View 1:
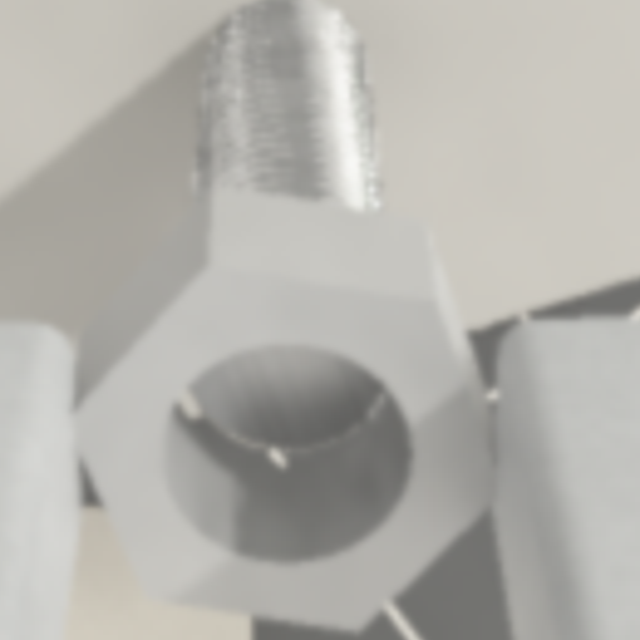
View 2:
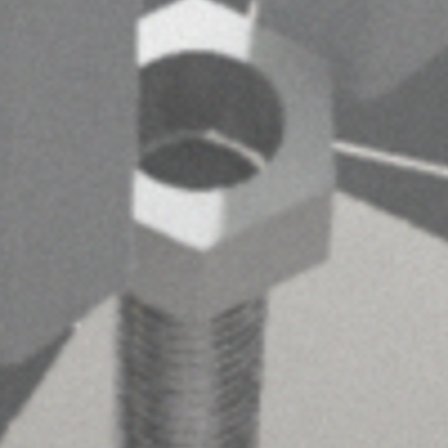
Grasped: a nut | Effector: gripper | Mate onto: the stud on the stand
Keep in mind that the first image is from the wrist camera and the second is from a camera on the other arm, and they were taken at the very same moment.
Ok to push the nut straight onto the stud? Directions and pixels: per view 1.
Yes. It's lined up and straight, so guide it straight on.
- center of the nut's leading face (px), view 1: (286, 363)
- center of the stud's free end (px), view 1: (289, 361)
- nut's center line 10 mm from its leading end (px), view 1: (286, 454)
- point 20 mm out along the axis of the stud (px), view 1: (291, 558)
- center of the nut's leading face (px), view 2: (194, 199)
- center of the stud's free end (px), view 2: (195, 199)
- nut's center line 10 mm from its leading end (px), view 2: (198, 121)
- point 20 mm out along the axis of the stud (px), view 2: (203, 38)
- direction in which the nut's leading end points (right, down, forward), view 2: [-0.04, 0.61, 0.79]
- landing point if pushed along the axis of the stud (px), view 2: (194, 201)
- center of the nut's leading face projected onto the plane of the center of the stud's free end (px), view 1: (286, 361)

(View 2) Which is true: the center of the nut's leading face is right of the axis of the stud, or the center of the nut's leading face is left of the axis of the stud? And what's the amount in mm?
0 mm

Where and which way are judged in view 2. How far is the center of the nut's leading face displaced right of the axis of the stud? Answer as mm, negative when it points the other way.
0
